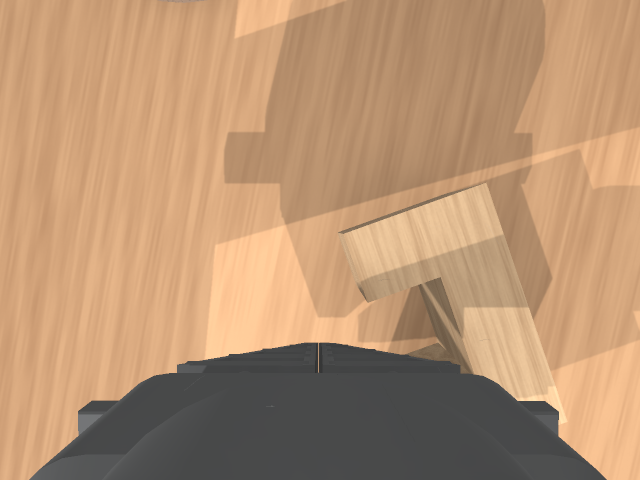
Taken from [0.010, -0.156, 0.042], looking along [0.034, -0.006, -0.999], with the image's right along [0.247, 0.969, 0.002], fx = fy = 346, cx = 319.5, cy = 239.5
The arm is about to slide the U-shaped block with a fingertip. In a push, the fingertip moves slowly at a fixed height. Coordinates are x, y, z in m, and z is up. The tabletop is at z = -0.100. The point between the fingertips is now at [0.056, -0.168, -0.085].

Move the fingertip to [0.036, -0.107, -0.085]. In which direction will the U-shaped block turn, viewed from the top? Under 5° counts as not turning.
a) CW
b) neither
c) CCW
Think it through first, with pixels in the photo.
The push goes from [318, 357] to [467, 265].
In the photo, it goes mostly right.
The center of mass is at [446, 311].
The push's line passes above the center of mass.
Pushing right, above the center of mass, turns it clockwise.
Answer: a
